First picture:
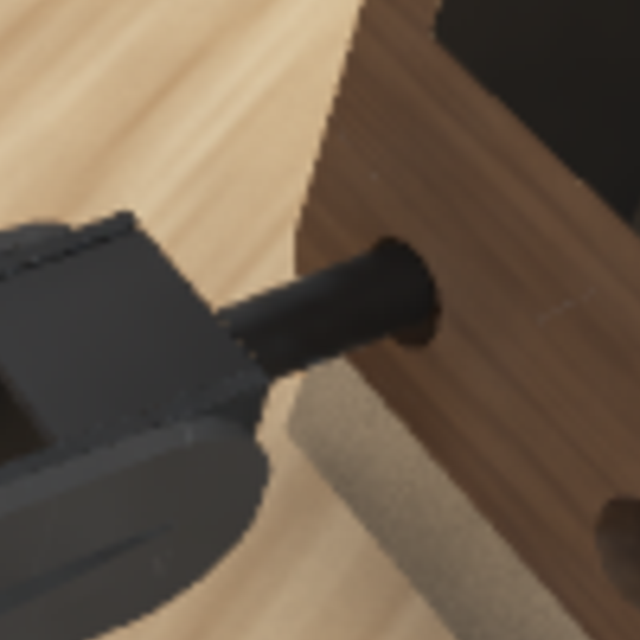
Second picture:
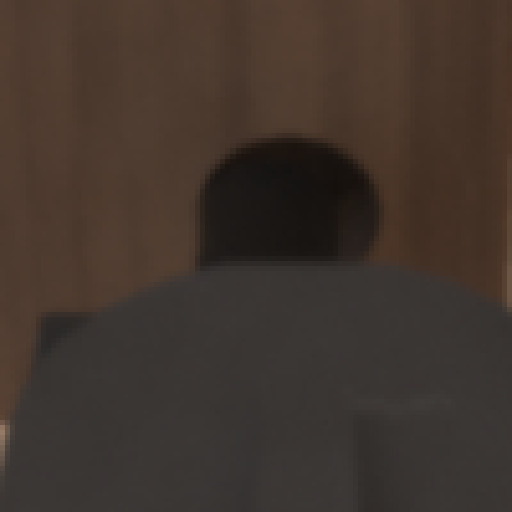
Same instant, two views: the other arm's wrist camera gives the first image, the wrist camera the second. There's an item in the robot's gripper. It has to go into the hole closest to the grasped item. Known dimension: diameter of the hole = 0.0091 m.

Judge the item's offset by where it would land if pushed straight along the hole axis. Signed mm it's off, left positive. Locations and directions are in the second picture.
1.0 mm
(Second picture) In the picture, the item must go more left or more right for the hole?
More right
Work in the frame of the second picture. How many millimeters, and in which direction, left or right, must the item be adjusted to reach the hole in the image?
1.0 mm, right
